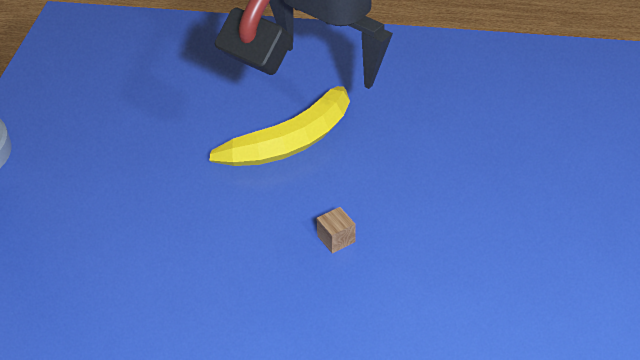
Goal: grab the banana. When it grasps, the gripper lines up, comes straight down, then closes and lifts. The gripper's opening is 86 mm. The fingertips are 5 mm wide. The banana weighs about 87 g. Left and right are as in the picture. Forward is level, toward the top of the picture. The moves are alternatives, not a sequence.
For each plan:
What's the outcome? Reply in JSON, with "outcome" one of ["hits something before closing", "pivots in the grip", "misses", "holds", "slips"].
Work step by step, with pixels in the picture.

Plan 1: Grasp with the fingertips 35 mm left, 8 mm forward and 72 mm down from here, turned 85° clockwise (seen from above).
Open fingertips: (266, 148) and (318, 98)
Their height above the table: 14 mm
Way in: a finger hits the banana at (267, 138).
Answer: {"outcome": "hits something before closing"}

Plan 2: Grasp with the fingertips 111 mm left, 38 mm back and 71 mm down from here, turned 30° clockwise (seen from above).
Open fingertips: (197, 127) and (222, 186)
Their height above the table: 16 mm
Way in: clear.
Between the pads: nothing. They close 6 mm short of it.
Answer: {"outcome": "misses"}

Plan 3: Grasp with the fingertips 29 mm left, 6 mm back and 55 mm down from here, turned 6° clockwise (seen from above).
Open fingertips: (266, 98) and (330, 139)
Their height above the table: 31 mm
Way in: clear.
Between the pads: nothing. They close 2 mm short of it.
Answer: {"outcome": "misses"}

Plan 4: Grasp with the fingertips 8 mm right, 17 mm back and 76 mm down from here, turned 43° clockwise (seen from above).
Open fingertips: (330, 112) and (345, 173)
Their height above the table: 10 mm
Way in: a finger hits the banana at (328, 99).
Answer: {"outcome": "hits something before closing"}
